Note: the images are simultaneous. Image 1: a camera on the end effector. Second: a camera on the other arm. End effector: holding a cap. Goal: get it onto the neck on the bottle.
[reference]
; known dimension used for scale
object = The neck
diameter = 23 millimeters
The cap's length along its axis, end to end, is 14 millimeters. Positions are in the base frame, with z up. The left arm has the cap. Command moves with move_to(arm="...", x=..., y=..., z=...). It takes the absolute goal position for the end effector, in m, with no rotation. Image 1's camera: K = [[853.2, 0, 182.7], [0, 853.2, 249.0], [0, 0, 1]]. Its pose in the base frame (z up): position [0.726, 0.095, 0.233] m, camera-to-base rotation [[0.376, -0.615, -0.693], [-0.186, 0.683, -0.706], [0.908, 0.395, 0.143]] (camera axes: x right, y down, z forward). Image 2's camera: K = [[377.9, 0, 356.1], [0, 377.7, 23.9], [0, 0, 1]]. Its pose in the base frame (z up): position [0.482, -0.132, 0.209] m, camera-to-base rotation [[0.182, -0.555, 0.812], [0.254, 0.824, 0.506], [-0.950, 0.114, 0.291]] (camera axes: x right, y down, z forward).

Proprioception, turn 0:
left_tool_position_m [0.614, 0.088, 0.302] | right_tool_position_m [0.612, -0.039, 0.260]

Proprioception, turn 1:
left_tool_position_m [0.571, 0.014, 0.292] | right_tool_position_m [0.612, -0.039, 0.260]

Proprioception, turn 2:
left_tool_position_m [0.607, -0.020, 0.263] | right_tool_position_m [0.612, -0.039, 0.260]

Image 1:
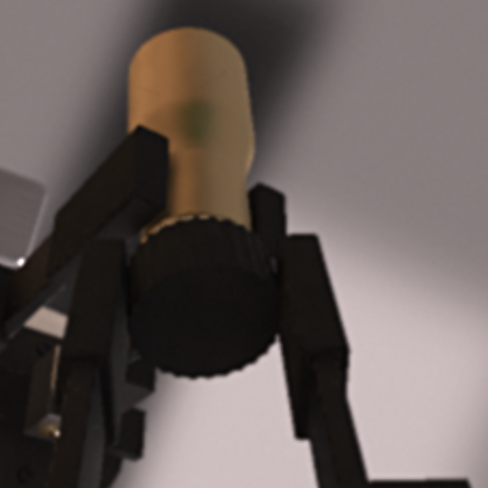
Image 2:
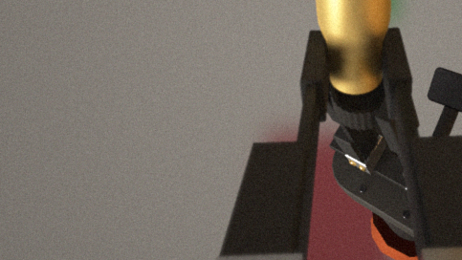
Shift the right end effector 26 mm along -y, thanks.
move_to(arm="right", x=0.612, y=-0.065, z=0.260)

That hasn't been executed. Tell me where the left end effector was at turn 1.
[0.571, 0.014, 0.292]
